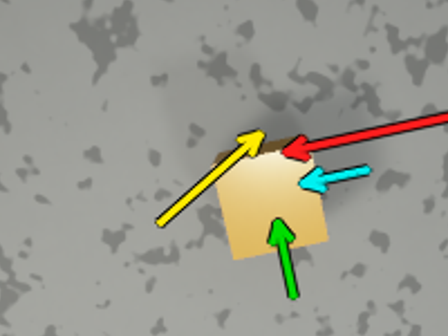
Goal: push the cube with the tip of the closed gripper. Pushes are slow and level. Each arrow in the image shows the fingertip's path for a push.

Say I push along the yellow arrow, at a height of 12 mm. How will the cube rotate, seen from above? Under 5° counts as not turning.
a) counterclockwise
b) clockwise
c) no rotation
b
